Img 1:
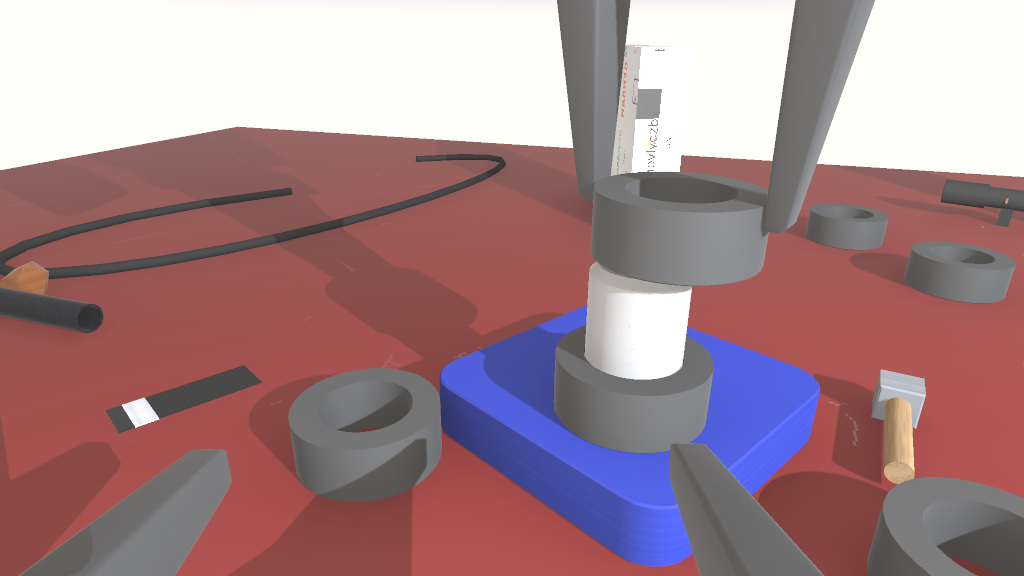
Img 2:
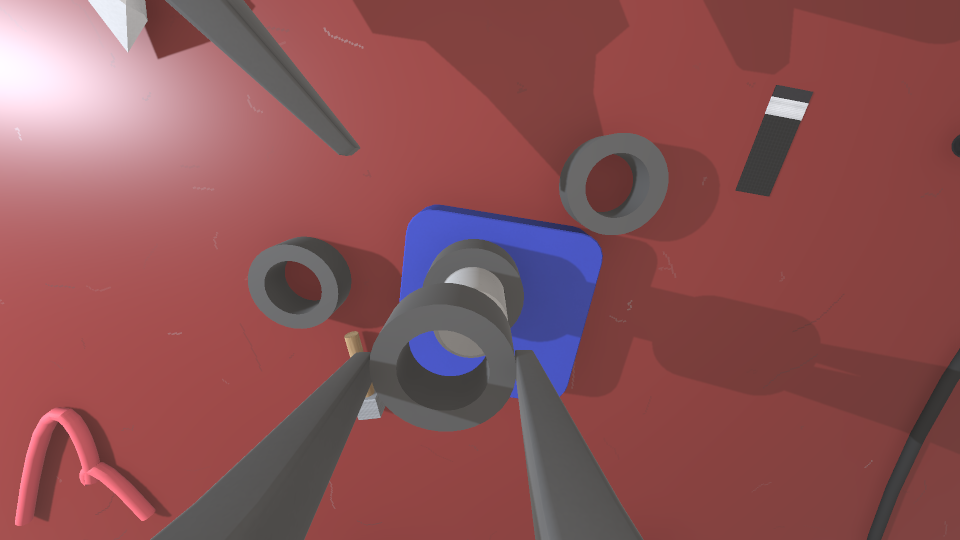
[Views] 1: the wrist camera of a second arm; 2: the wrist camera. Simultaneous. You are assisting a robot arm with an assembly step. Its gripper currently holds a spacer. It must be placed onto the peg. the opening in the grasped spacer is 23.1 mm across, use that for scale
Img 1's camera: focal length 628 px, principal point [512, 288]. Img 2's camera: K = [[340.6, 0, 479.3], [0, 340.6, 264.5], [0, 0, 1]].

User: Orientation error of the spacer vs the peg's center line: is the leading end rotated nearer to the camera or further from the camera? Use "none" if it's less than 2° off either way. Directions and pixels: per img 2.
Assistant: none

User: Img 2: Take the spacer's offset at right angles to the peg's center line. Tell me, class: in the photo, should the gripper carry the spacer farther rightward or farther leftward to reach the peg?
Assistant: It should carry it farther rightward.

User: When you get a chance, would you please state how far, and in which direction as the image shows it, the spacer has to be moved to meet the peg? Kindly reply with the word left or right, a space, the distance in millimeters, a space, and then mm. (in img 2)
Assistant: right 5.5 mm

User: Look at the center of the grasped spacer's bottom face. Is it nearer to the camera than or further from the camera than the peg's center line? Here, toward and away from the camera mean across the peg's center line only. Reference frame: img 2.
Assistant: Further

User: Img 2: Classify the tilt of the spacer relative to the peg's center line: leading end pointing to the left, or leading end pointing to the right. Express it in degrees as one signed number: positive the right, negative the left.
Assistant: 0.0

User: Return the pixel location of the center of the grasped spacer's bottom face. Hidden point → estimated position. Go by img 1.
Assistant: [674, 255]

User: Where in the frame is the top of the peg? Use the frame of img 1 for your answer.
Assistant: [641, 264]

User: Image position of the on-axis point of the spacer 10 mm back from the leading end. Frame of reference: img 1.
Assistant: [678, 210]

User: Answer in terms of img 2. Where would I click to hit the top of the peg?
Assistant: [470, 327]

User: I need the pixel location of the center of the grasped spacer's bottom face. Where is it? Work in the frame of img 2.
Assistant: [448, 341]

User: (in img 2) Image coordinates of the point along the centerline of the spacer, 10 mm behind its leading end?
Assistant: [444, 361]

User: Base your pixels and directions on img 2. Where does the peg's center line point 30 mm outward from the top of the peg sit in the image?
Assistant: [463, 396]

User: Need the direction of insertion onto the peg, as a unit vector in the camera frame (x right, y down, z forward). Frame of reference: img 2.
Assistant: [0.02, -0.30, 0.95]

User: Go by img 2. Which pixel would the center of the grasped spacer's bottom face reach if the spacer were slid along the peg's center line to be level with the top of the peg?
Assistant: [449, 337]

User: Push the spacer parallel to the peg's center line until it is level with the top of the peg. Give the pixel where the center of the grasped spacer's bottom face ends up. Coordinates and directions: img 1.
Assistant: [672, 266]
